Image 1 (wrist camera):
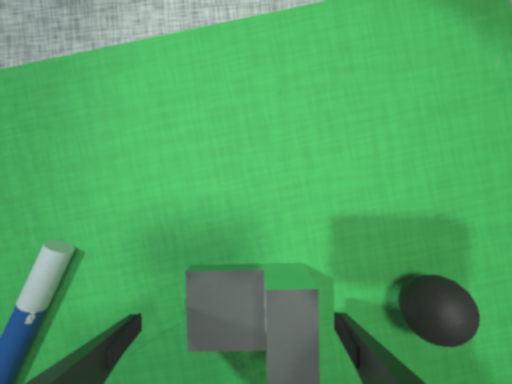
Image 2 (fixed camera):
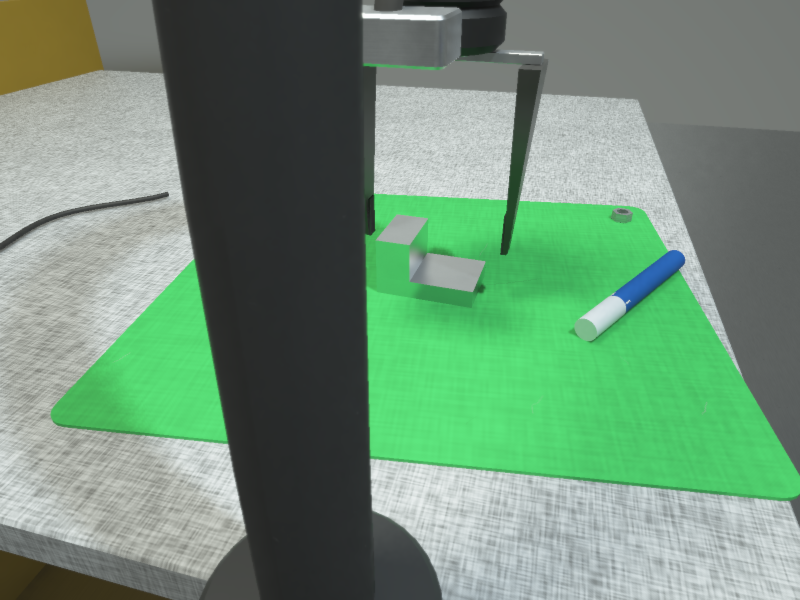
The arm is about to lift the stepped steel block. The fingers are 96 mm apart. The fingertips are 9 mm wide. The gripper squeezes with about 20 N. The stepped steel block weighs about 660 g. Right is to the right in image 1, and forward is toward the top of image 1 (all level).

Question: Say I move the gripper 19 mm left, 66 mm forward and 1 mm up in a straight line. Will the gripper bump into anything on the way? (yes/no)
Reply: no
